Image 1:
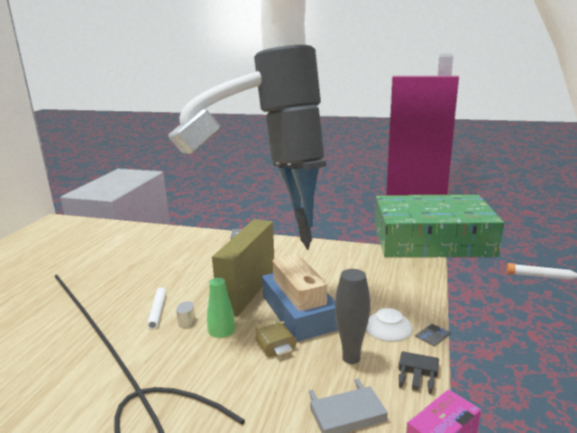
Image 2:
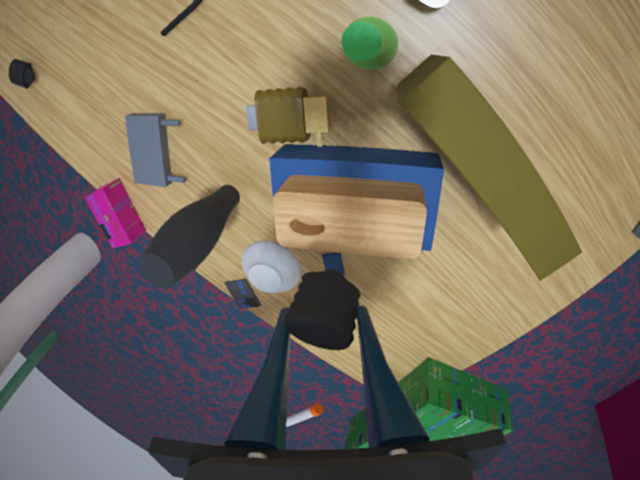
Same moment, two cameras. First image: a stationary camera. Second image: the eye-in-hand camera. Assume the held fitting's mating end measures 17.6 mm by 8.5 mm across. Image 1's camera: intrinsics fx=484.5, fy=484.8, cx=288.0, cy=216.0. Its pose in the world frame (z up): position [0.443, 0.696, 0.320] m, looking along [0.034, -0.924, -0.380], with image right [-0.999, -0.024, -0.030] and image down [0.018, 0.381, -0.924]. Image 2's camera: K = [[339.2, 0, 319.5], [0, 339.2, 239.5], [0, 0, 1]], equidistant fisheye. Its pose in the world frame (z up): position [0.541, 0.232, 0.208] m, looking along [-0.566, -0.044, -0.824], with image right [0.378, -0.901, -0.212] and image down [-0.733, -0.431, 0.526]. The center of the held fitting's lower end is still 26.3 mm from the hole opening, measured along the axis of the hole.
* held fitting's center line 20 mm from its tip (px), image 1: (305, 232)
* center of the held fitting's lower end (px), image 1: (307, 248)
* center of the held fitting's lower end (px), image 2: (335, 272)
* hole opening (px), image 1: (309, 279)
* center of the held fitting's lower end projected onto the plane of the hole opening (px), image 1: (307, 269)
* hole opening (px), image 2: (306, 227)
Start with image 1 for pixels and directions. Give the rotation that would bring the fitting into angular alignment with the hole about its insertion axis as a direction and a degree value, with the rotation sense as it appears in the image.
anticlockwise 17 deg
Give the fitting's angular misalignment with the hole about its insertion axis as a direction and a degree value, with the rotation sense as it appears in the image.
clockwise 17 deg
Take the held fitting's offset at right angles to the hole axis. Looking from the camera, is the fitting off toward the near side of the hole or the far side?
Far side
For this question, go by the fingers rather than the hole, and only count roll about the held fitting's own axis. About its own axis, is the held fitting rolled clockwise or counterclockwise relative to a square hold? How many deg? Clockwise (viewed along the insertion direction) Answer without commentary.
clockwise, 18 degrees
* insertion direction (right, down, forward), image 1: [0.03, 0.92, 0.38]
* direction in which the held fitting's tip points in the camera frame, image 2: [0.18, -0.43, 0.88]
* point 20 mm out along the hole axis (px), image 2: (296, 247)
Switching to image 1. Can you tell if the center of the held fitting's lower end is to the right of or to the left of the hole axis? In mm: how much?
left, 1.5 mm
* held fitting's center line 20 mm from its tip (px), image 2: (328, 296)
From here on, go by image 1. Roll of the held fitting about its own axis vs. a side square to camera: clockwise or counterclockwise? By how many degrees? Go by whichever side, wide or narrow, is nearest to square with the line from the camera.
Can't tell exactly from this view: somewhere between 3 degrees clockwise and 26 degrees counterclockwise. I'd look again from closer, or from another side.
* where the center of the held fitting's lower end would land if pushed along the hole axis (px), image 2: (343, 243)
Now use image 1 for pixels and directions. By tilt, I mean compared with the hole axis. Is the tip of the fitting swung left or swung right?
It's swung right.
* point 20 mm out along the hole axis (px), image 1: (309, 263)
